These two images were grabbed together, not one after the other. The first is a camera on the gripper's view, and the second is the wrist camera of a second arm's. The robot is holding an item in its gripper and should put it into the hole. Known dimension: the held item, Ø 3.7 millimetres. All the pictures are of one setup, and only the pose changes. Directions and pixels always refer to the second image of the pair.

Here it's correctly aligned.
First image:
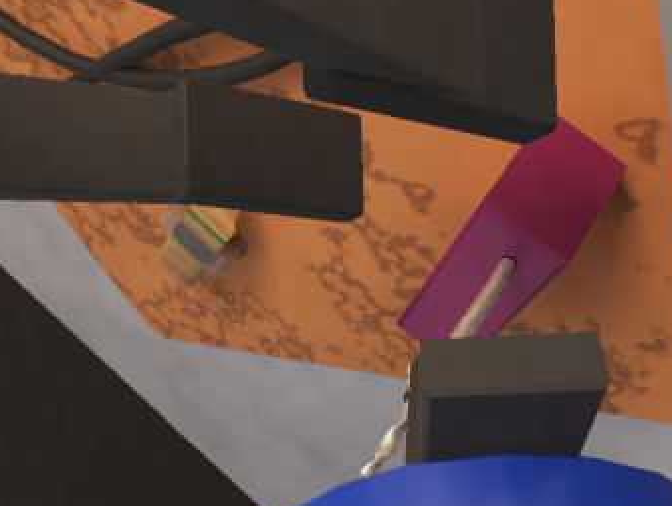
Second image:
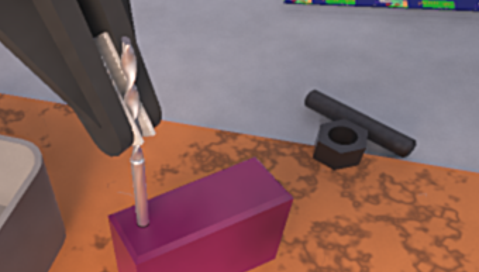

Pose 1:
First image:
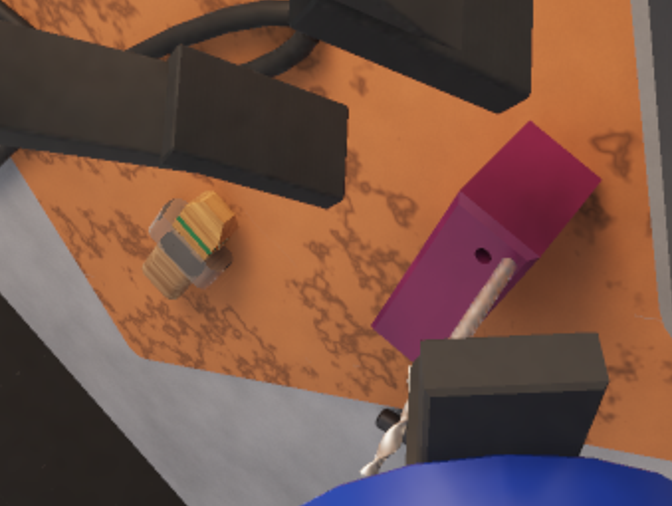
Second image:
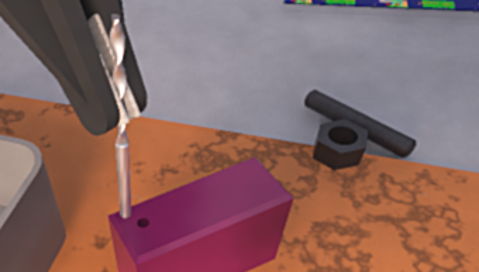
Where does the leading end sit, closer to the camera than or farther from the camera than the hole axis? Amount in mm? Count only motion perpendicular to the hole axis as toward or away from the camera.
4 mm farther
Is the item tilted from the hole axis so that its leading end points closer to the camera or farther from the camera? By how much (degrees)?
7° closer
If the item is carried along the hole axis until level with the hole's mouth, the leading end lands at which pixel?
[125, 215]
